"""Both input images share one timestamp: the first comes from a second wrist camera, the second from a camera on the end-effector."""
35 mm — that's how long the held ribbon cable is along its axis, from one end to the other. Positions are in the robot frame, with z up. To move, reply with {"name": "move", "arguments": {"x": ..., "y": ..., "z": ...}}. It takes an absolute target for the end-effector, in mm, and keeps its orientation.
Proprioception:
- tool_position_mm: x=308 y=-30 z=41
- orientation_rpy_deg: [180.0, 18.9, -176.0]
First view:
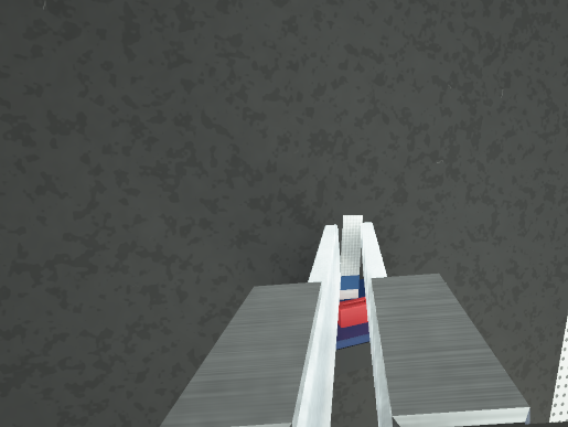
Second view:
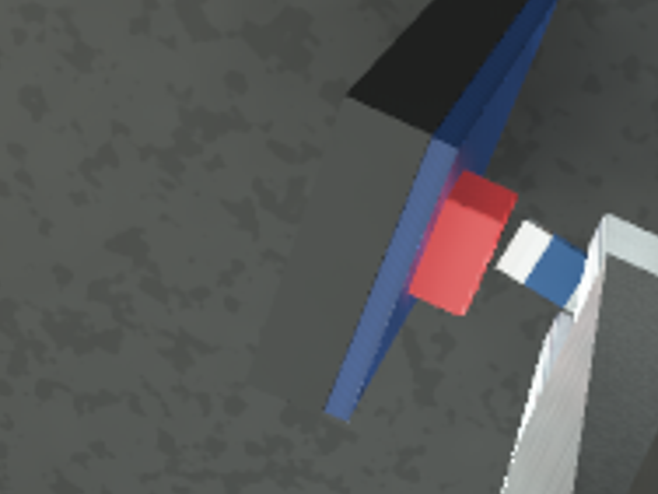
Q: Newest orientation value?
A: [180.0, 18.9, -176.0]
